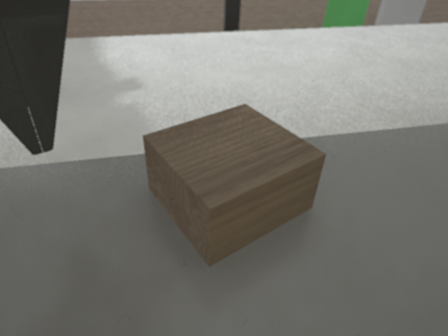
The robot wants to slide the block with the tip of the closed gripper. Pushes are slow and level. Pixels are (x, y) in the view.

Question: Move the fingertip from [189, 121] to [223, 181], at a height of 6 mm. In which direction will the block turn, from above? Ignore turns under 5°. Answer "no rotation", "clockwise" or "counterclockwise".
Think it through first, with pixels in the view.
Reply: In the view, it goes mostly down.
The center of mass is at [229, 172]. Projected to the push's height, it's at [228, 189].
The push's line passes through the center of mass.
Pushing down, through the center of mass, slides it with almost no turn.
Answer: no rotation
